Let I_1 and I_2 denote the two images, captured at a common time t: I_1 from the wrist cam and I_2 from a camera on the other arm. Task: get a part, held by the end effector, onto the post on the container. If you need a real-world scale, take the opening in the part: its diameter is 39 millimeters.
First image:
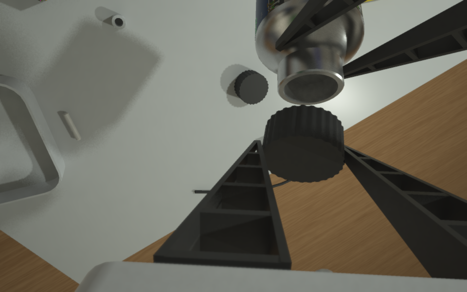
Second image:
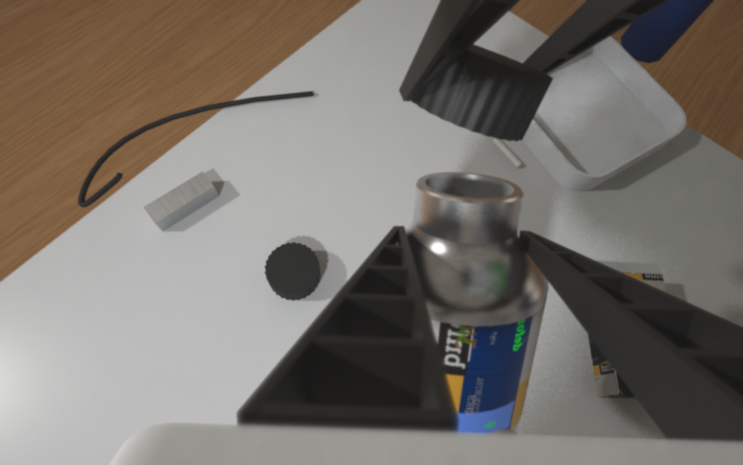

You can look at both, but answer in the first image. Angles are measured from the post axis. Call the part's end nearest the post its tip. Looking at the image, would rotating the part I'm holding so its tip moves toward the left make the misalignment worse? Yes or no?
No
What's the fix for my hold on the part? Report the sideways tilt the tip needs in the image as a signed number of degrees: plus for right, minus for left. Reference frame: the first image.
-5°
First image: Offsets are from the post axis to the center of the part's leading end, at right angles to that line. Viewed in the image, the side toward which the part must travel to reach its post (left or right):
Right
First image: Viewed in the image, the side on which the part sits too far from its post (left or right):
Left
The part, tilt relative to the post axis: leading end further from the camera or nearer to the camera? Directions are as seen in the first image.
Further
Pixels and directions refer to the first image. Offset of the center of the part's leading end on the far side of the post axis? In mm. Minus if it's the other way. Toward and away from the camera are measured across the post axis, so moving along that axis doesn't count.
7.7
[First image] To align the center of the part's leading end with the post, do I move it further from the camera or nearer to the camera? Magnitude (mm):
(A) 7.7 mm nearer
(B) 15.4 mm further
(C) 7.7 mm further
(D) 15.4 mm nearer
A
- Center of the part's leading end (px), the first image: [303, 132]
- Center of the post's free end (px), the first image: [310, 89]
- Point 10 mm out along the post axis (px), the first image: [310, 105]
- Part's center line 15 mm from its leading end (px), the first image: [301, 152]
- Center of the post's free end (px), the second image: [468, 184]
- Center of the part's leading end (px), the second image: [464, 114]
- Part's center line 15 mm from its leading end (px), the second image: [482, 71]
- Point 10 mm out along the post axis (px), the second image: [472, 156]
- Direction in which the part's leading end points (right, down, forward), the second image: [-0.31, 0.83, 0.47]
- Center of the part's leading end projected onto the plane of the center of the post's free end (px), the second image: [457, 178]
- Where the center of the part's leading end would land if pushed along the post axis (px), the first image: [301, 97]
